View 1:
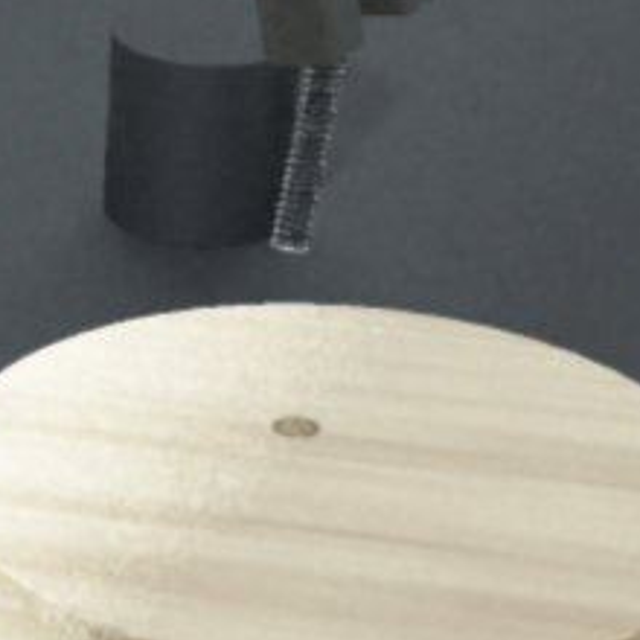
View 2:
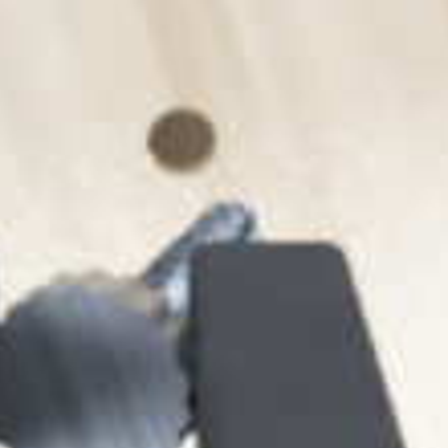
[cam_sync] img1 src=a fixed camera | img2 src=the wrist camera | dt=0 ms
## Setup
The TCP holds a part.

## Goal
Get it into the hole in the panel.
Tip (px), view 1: [288, 248]
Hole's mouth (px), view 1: [296, 427]
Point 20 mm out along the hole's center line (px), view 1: [305, 286]
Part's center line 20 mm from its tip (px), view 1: [321, 93]
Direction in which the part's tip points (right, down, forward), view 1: [-0.18, 0.96, 0.21]
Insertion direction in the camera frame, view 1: [-0.01, 0.89, 0.45]
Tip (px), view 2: [231, 229]
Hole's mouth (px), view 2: [181, 142]
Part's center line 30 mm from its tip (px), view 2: [121, 349]
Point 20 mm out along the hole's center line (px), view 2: [197, 191]
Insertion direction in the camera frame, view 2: [0.03, -0.17, 0.98]
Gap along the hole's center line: 25.6 mm
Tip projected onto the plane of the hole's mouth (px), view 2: [205, 160]
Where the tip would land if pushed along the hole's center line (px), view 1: [276, 429]

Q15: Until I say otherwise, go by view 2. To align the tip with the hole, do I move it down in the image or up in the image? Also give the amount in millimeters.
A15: Up, 1.7 mm

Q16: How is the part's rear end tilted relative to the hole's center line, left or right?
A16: Left

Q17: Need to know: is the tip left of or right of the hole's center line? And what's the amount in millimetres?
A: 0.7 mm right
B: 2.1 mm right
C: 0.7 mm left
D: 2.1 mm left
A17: B

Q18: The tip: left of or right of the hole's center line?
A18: Right

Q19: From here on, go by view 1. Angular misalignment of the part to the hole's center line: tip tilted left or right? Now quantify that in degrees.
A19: Left, 8°

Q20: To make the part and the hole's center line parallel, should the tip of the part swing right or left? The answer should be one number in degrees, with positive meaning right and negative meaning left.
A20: 8
